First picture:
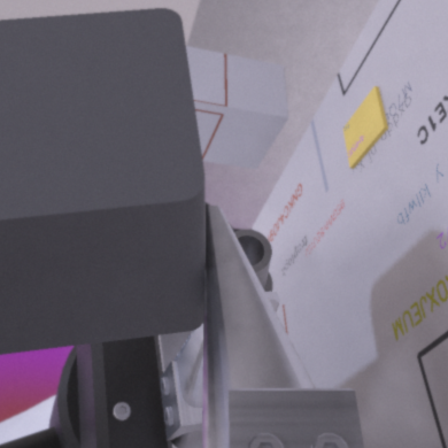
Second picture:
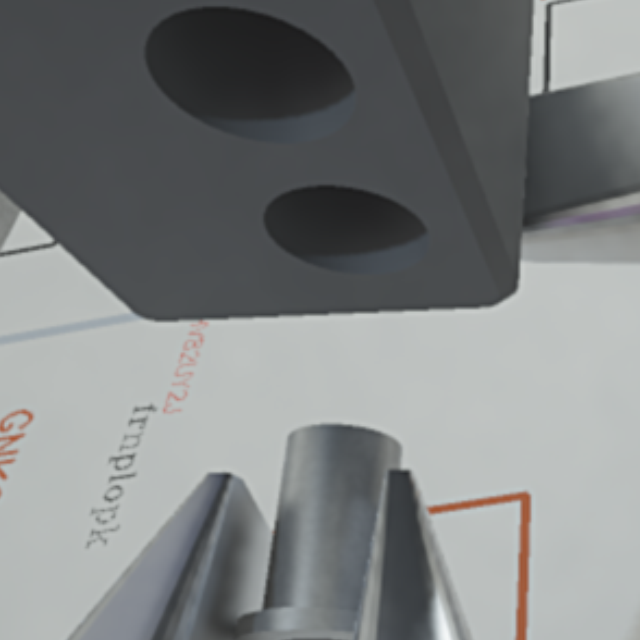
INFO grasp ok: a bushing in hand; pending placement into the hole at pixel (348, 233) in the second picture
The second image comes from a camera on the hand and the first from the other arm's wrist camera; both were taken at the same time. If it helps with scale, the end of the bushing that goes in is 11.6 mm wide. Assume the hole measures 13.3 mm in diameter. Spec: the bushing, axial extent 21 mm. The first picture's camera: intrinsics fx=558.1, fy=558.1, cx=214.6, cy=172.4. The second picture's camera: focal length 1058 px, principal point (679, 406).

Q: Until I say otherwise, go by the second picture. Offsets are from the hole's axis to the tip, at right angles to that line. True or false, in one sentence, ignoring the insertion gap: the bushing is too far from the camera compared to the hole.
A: True, it is too far from the camera.

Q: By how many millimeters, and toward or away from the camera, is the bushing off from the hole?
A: 28.4 mm away from the camera.

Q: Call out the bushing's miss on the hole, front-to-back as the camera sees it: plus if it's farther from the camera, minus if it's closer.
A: +28.4 mm

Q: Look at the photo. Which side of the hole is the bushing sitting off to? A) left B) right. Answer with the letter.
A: B
